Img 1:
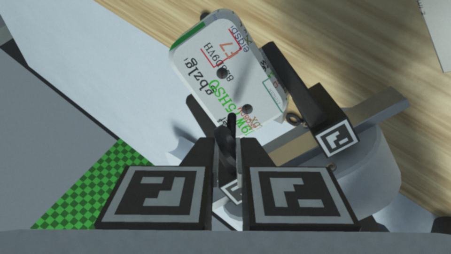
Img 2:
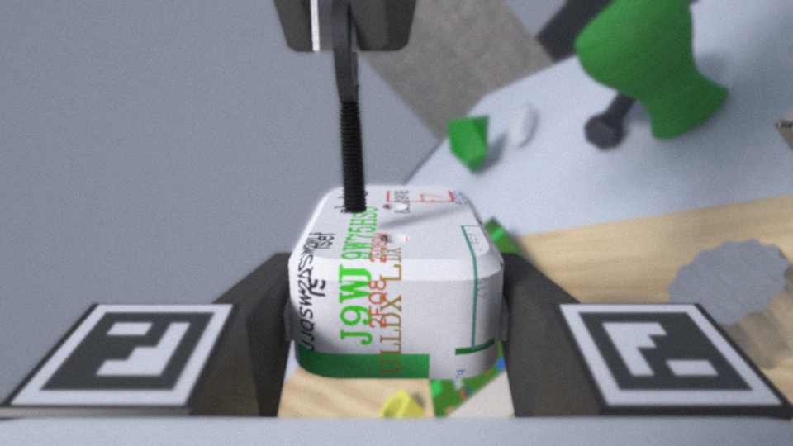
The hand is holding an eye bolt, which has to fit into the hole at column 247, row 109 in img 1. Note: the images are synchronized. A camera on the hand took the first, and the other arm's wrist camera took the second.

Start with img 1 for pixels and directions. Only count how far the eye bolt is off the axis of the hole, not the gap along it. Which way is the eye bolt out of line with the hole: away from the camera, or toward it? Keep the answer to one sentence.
It is out of line away from the camera.

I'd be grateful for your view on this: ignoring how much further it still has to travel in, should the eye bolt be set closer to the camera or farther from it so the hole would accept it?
closer

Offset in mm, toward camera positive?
-1.0 mm

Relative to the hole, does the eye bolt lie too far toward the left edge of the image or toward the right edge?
It lies too far toward the left edge.

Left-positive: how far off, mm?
6.9 mm

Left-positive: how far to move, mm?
-6.9 mm

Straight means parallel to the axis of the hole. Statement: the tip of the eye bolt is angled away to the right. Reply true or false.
true

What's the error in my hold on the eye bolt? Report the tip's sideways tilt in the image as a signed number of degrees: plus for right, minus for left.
2°
